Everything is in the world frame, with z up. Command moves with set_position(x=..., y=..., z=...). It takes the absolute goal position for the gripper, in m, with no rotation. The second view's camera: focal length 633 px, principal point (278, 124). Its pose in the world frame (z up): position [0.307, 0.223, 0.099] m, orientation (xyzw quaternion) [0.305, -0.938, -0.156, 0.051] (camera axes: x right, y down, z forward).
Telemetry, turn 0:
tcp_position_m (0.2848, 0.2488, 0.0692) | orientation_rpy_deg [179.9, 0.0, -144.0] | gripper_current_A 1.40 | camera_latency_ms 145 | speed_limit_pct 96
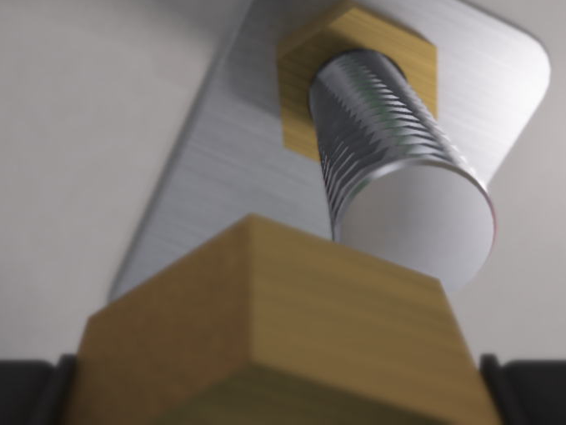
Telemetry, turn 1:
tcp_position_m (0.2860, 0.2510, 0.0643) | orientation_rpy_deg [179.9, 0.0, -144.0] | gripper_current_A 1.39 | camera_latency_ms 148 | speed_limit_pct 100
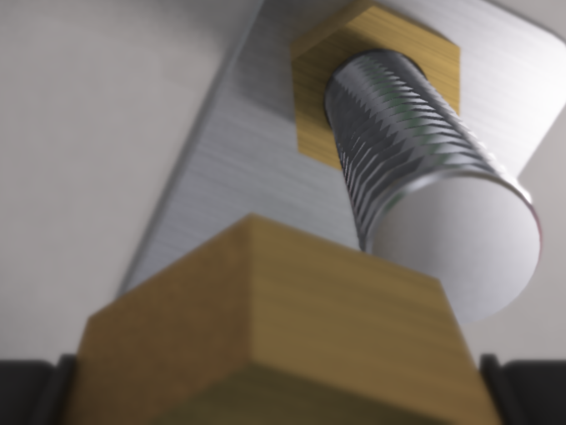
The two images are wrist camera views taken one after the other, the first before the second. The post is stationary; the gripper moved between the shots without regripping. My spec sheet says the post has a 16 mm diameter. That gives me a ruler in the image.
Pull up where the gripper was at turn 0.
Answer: (0.2848, 0.2488, 0.0692)

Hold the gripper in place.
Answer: set_position(x=0.2860, y=0.2510, z=0.0643)
